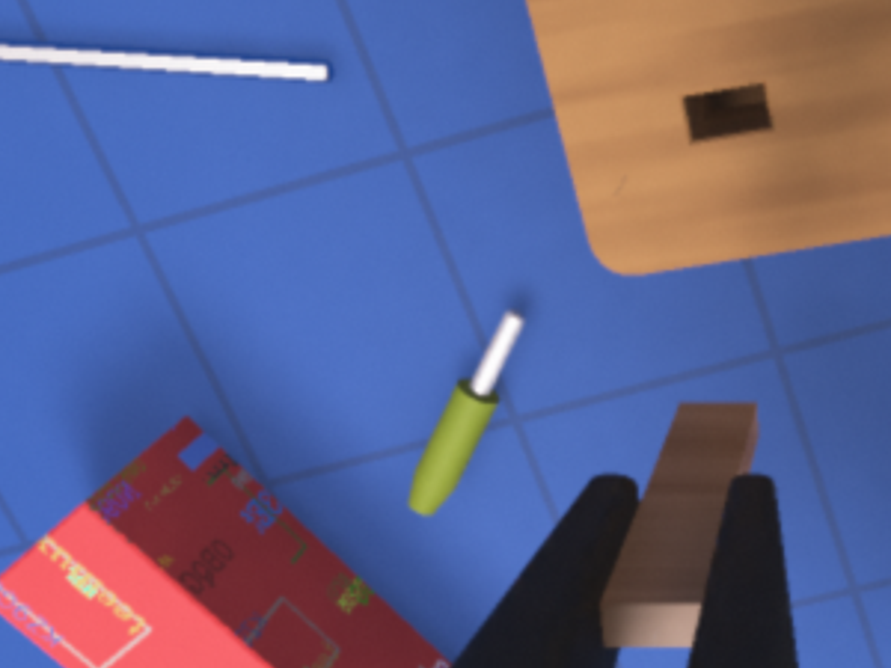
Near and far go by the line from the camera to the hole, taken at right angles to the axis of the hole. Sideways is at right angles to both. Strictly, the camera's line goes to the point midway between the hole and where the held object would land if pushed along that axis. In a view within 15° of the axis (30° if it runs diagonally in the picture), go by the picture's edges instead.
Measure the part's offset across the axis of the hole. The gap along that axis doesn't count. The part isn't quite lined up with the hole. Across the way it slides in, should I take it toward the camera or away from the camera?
toward
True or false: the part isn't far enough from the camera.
False
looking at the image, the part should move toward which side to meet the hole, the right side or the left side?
the left side
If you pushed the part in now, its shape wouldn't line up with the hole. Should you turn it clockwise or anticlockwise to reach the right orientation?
Turn it anticlockwise.
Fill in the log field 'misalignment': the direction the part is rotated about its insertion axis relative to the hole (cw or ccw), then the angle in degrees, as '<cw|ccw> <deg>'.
cw 9
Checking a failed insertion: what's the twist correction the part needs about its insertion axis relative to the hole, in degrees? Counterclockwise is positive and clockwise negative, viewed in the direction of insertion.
9°
